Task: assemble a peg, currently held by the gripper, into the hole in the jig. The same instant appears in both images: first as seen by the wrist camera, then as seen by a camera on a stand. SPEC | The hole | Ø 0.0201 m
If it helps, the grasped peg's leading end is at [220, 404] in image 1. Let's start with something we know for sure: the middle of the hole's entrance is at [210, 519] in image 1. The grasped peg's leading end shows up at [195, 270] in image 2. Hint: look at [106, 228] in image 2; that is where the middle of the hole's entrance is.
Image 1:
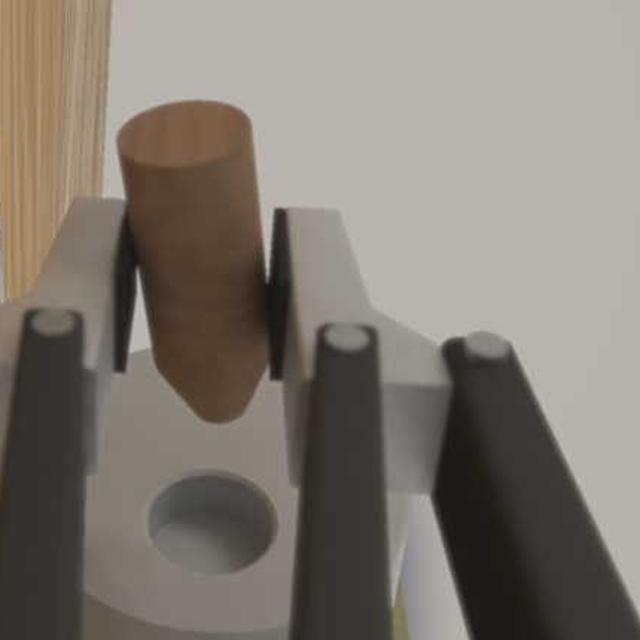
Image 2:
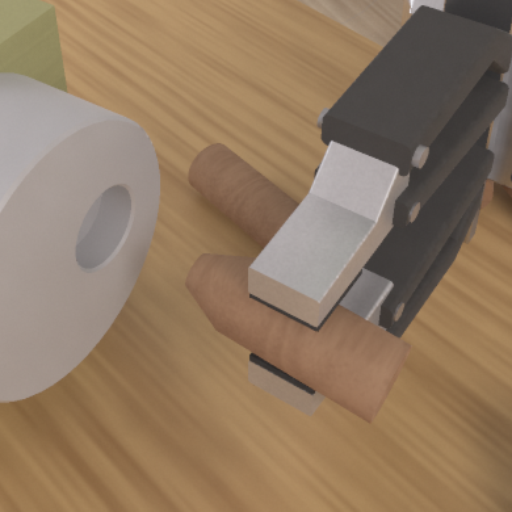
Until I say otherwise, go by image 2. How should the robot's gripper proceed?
Tilt the peg's back end 4.3° up in the image and 7.5° towards the camera, pivoting on its tip. Then guide it straight in.
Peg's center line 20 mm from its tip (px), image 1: [206, 296]
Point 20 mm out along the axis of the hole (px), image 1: [216, 425]
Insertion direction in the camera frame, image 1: [-0.03, 0.87, 0.49]
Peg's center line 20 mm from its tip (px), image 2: [277, 317]
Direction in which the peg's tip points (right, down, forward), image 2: [-0.84, -0.44, 0.33]
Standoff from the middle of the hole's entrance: 24 mm
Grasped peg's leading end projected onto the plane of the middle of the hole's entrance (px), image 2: [106, 226]
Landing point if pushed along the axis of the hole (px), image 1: [213, 519]
